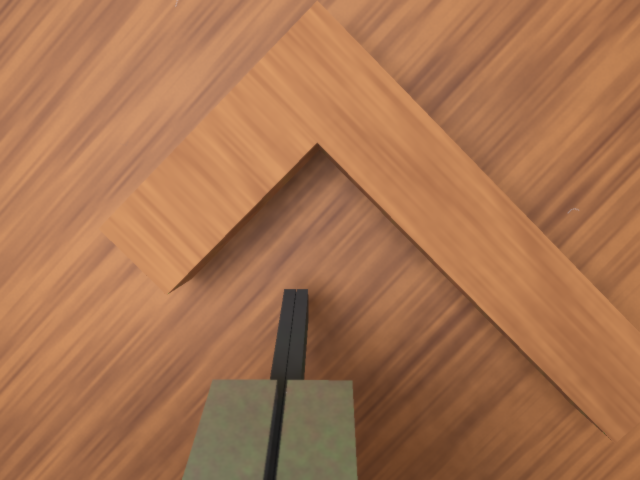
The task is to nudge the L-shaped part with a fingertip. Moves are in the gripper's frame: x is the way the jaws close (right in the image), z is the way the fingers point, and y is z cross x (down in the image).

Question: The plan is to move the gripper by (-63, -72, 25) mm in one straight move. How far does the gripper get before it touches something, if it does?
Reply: About 22 mm
